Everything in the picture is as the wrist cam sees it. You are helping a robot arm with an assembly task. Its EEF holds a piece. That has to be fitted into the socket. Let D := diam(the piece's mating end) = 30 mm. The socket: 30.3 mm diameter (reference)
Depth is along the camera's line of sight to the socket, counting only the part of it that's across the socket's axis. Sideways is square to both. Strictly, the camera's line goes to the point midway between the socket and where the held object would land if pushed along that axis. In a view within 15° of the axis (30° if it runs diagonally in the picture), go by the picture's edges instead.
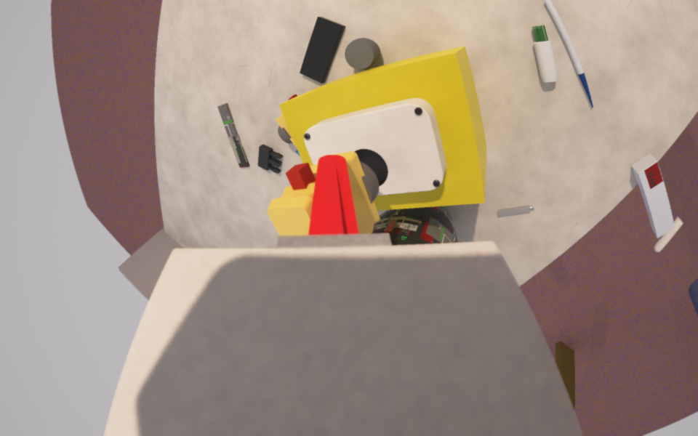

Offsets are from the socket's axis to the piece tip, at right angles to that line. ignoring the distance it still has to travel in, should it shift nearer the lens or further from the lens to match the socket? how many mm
further from the lens, 8.2 mm
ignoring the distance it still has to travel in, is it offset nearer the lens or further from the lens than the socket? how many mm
nearer the lens, 8.2 mm
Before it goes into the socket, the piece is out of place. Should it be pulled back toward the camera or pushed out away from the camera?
Pushed out
